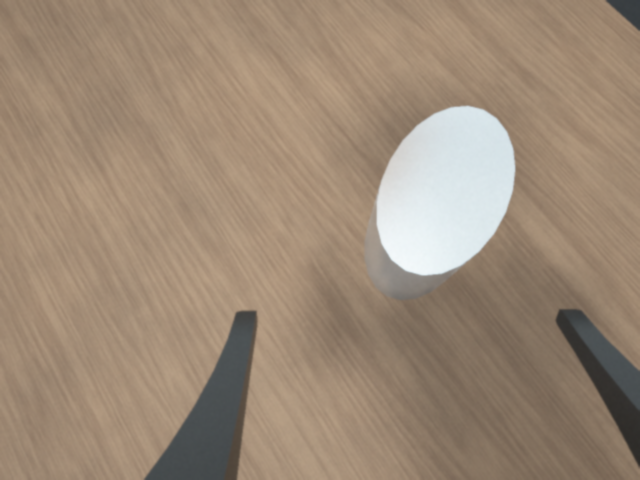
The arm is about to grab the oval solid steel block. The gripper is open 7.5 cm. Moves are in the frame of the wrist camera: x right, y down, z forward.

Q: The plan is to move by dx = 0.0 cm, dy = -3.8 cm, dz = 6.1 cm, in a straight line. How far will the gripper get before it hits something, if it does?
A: About 4.6 cm
